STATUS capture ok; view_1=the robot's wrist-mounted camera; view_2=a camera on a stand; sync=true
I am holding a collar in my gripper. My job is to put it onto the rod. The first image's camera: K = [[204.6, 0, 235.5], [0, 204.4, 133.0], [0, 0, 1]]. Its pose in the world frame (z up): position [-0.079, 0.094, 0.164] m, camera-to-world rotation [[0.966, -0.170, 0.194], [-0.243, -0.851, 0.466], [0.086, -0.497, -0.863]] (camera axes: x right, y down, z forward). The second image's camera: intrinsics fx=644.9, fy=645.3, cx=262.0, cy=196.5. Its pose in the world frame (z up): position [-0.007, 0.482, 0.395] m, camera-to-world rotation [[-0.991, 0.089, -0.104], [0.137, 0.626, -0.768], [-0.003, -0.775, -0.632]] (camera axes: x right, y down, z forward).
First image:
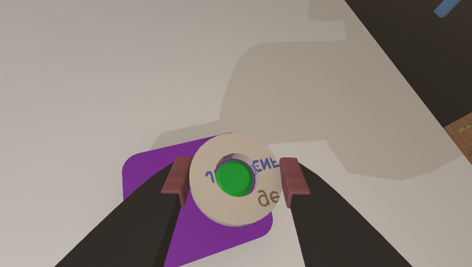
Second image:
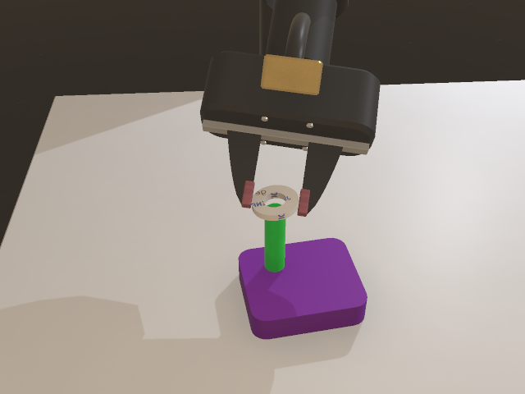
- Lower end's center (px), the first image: [234, 178]
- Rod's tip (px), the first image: [234, 177]
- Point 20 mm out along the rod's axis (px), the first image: [239, 157]
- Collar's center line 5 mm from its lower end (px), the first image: [237, 174]
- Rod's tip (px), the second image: [275, 208]
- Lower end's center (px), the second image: [275, 205]
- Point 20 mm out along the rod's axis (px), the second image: [275, 187]
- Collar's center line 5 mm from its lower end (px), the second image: [274, 200]
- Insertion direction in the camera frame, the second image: [0.00, 0.77, 0.63]
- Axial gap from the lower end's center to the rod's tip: 1.9 mm
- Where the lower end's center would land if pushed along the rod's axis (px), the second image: [275, 207]
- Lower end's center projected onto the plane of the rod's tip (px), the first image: [234, 179]

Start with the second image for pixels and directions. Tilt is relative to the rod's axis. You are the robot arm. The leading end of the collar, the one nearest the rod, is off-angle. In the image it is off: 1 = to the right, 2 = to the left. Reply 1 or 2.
1

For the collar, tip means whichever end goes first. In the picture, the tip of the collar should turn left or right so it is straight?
left

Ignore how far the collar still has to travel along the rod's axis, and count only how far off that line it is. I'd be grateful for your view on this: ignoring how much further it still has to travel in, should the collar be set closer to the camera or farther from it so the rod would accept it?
closer

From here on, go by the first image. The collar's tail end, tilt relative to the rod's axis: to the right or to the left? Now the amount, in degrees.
5 degrees right

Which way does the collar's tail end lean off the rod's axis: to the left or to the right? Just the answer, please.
Right
